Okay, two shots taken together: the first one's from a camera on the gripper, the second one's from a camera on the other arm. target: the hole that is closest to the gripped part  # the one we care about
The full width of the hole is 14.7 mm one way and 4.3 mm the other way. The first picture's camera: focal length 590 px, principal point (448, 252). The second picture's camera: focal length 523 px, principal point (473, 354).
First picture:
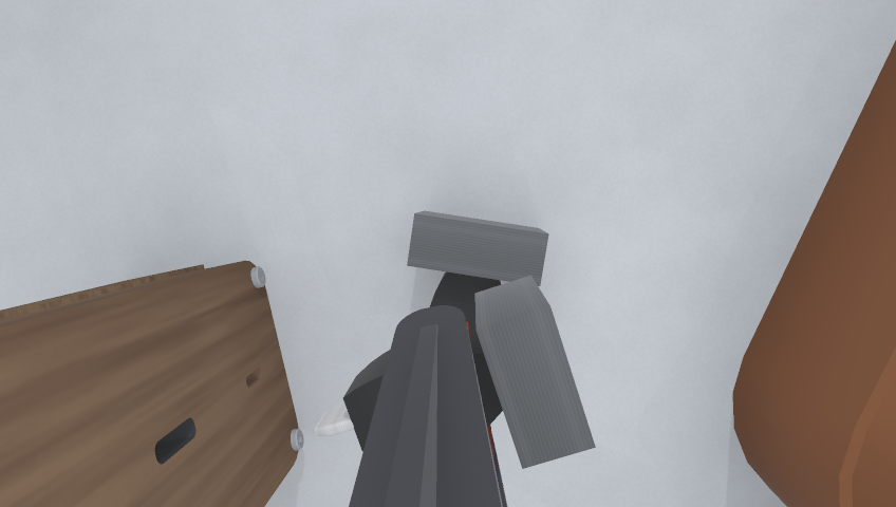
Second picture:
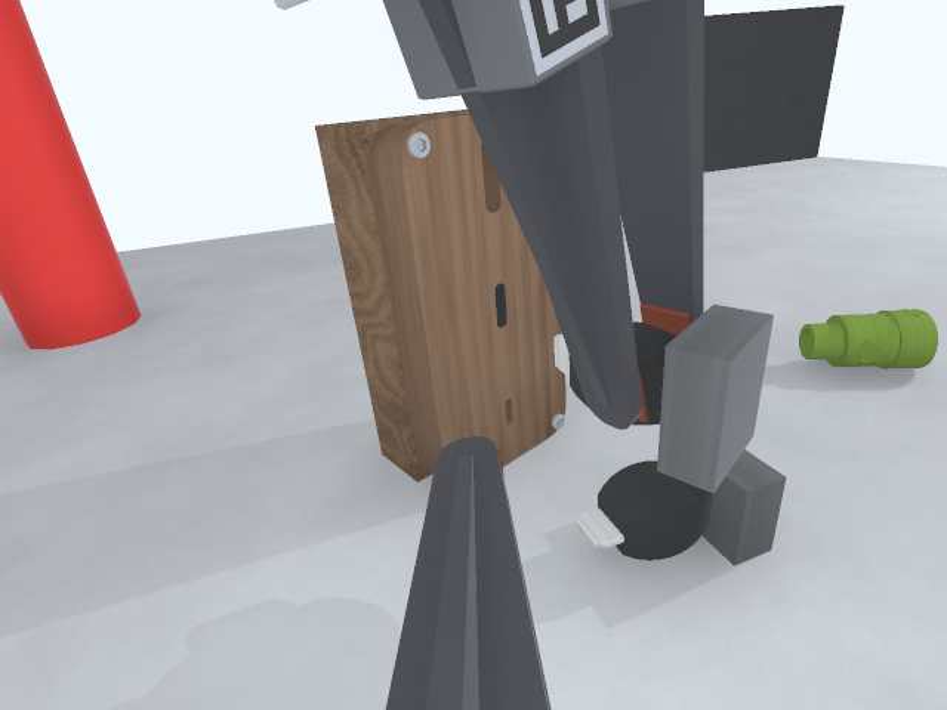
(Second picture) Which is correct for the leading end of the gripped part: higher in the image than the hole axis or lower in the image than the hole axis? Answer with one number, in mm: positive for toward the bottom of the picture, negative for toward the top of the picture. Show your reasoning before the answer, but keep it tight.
Tip at (556, 350), hole at (501, 305)
Gap along the axis ≈ 26.5 mm
Pushed straight in, it lands at (492, 328)
Its miss has a component of 23.9 px toward the bottom of the picture
Scale that way ≈ 3.16 px/mm
Offset = 23.9 / 3.16 = 7.6 mm
Final answer: 7.6
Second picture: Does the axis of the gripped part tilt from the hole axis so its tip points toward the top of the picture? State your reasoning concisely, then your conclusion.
Tip at (556, 350)
30 mm back along its center line: (658, 379)
If it were straight, that would be at (650, 384)
The difference has a component of 6.4 px toward the top of the picture
At about 4.12 px/mm, that's 6.4 / 4.12 = 1.6 mm
Its back end leans asin(1.6 / 30) = 3° that way, so its tip points toward the bottom of the picture
Final answer: No
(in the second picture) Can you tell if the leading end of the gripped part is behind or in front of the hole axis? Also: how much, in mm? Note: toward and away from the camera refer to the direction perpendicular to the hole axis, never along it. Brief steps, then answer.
The second picture: tip at (556, 350), hole at (501, 305)
The first picture: tip at (321, 423), hole at (176, 439)
Let g be the gap along the axis, d the offset away from the second picture's camera, and s the offset downward in the second picture
s ≈ 7.6 mm
In the second picture it looks 18.6 mm out along the axis: 0.71 g + 0.7 d - 0.02 s = 18.6
In the first picture it looks 2.1 mm across the axis (down is positive): -0.97 d + 0.23 s = 2.1
Solving: g = 26.8 mm, d = -0.4 mm
Final answer: In front, 0.4 mm
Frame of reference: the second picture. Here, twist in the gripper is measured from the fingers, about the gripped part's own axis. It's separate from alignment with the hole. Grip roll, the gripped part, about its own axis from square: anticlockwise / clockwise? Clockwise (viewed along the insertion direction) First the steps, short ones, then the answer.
Across its tip, its midline runs from (555, 335) to (556, 365)
Square in the fingers, that would run from (553, 338) to (559, 363)
So it's rolled about 16° clockwise
Final answer: Clockwise
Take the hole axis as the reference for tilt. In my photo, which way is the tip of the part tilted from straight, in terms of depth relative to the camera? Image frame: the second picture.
Toward the camera
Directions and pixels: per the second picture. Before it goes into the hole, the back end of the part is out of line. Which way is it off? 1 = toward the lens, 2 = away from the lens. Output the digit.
2
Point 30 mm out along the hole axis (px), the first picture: (325, 412)
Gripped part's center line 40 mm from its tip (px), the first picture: (511, 364)
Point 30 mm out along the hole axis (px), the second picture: (575, 328)
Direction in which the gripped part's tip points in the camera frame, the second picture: [-0.73, -0.24, 0.64]
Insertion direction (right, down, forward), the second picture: [-0.65, -0.27, 0.71]
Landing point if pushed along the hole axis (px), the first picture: (197, 446)
